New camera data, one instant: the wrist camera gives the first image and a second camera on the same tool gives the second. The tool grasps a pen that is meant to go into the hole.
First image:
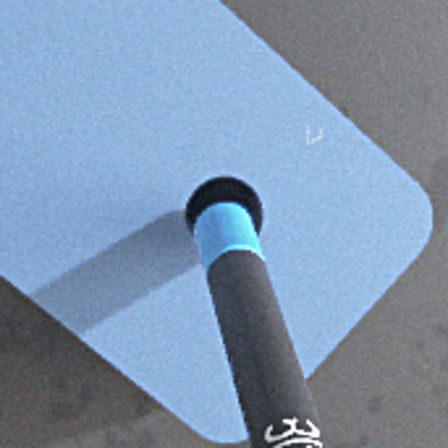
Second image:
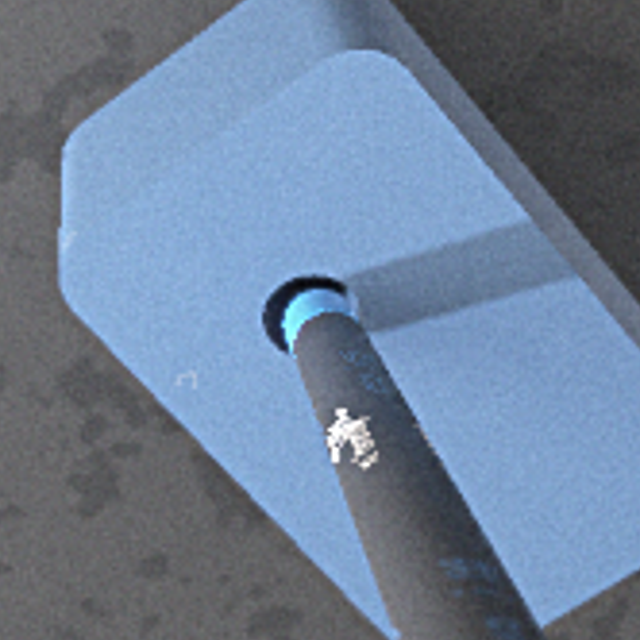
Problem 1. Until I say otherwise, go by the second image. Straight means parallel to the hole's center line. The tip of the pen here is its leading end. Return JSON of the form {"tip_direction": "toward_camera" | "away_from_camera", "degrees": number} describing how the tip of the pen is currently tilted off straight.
{"tip_direction": "away_from_camera", "degrees": 20}
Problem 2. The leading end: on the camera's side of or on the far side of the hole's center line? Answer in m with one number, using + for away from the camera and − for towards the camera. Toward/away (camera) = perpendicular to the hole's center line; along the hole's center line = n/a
-0.0008
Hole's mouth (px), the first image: [223, 217]
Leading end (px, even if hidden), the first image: [221, 226]
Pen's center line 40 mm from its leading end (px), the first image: [267, 377]
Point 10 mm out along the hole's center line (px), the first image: [227, 226]
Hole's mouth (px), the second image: [311, 317]
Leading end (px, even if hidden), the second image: [319, 322]
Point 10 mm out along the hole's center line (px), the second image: [321, 361]
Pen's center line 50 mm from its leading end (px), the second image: [368, 427]
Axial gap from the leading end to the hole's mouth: 0.0029 m
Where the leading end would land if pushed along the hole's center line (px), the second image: [316, 310]
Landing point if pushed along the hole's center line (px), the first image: [220, 224]
